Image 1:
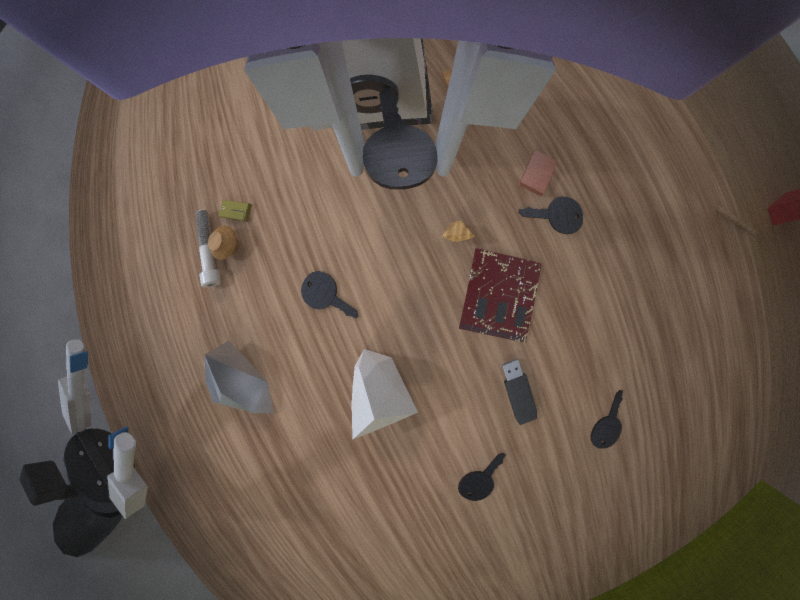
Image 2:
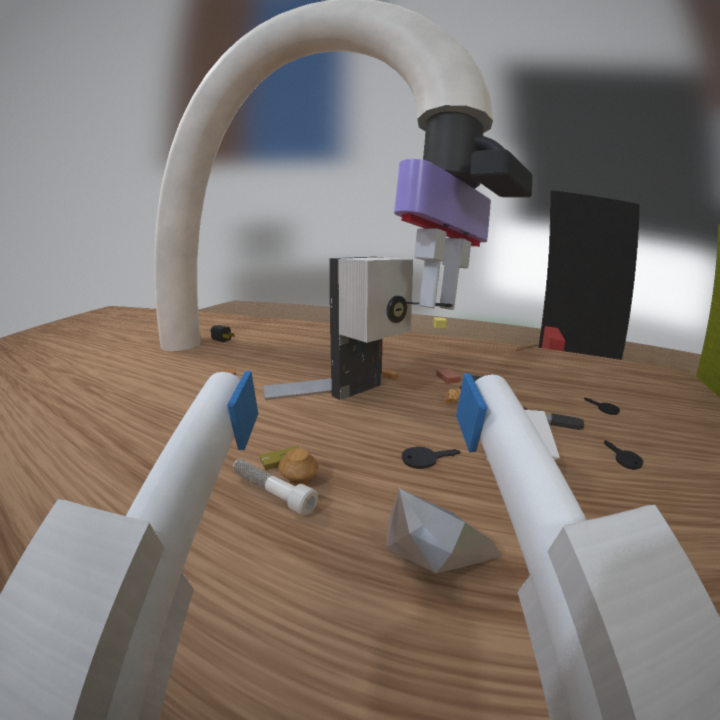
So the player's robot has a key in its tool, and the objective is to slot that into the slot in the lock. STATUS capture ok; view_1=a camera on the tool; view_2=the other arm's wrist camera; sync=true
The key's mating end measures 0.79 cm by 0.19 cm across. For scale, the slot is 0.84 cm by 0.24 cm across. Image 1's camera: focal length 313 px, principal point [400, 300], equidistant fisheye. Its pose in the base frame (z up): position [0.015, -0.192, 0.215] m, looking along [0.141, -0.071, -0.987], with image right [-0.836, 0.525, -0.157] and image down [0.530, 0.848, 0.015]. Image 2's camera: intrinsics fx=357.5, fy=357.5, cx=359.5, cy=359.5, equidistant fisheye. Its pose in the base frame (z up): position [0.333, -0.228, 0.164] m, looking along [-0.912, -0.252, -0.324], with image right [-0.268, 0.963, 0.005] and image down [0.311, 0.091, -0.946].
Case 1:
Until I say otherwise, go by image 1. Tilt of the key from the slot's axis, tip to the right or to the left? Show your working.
Tip at [387, 89]
30 mm back along its center line: [397, 143]
If it were straight, that would be at [386, 148]
The difference has a component of 10.6 px to the right
At about 2.6 px/mm, that's 10.6 / 2.6 = 4.1 mm
Its tail end leans asin(4.1 / 30) = 8° that way, so its tip points to the left
So: Left

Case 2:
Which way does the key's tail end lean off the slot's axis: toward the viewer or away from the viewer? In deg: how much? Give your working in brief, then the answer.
If it were straight, the key would be seen about 52° from end-on
It's seen about 46° from end-on
Its tail end leans 52 - 46 = 6° toward the viewer, so its tip points away from the viewer
So: 6° toward

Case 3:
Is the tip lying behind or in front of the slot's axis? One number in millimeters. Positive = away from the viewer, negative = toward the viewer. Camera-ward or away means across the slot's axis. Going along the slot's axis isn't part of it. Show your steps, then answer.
Image 1: tip at [387, 89], slot at [368, 98]
Image 2: tip at [405, 302], slot at [398, 309]
Let g be the gap along the axis, d the offset away from image 1's camera, and s the offset to the right in image 1
s ≈ 8.2 mm
In image 1 it looks -4.4 mm out along the axis: 0.81 g + 0.59 d - 0.02 s = -4.4
In image 2 it looks -7.9 mm across the axis (down is positive): 1.0 d - 0.01 s = -7.9
Solving: g = 0.5 mm, d = -7.8 mm
So: -7.8

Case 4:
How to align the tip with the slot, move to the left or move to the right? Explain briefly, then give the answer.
Tip at [387, 89], slot at [368, 98]
Gap along the axis ≈ 0.4 mm
Pushed straight in, it lands at [387, 88]
Its miss has a component of 18.9 px to the right
Scale that way ≈ 2.31 px/mm
Offset = 18.9 / 2.31 = 8.2 mm
So: Left

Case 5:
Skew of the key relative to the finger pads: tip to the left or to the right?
Left
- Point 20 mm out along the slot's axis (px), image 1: [366, 134]
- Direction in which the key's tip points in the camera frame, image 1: [-0.15, -0.99, 0.09]
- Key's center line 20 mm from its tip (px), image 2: [423, 303]
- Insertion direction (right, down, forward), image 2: [-0.67, -0.24, 0.70]
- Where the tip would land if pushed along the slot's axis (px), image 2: [405, 302]
